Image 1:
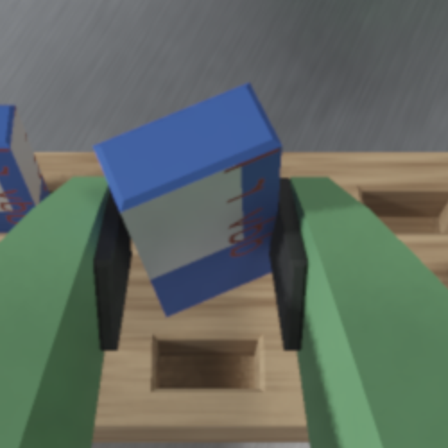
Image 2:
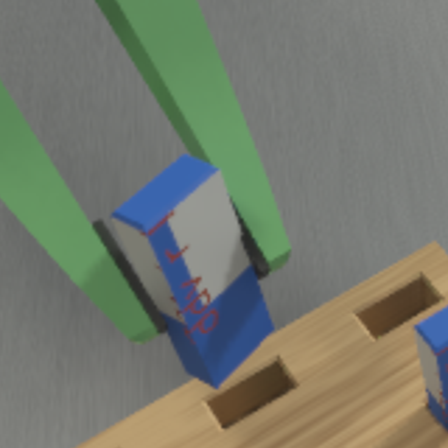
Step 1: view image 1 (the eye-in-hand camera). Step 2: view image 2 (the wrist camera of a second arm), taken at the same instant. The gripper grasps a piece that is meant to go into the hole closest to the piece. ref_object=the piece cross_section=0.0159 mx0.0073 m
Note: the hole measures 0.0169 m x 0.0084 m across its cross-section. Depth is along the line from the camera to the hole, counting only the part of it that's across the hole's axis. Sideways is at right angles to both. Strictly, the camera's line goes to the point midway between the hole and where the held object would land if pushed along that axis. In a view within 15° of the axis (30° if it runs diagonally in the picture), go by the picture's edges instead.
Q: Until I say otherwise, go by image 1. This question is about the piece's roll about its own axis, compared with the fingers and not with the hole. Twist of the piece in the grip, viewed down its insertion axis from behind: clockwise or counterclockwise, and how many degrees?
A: Counterclockwise 23°
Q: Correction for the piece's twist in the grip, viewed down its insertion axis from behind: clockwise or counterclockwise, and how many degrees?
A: Clockwise 23°
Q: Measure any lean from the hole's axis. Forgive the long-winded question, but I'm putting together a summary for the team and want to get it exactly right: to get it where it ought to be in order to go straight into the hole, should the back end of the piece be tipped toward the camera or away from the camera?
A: Away
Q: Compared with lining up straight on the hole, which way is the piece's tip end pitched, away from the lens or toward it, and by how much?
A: Away from the lens, 4°
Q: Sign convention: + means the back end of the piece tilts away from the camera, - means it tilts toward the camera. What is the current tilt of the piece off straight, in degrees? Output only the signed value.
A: -4
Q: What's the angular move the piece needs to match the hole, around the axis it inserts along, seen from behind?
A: 23 degrees clockwise
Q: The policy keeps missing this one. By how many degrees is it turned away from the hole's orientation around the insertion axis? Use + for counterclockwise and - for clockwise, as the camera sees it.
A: 23°
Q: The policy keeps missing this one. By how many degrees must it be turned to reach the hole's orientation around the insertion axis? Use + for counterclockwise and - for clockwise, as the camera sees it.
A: -23°
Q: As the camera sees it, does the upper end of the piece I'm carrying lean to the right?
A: No
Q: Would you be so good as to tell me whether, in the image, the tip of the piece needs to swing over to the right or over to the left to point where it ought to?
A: It needs to swing 4° over to the left.
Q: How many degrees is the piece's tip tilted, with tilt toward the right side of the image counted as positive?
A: 4°
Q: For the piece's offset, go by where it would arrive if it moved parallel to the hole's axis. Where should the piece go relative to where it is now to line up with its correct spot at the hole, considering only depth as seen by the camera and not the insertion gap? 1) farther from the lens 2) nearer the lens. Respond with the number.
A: 2
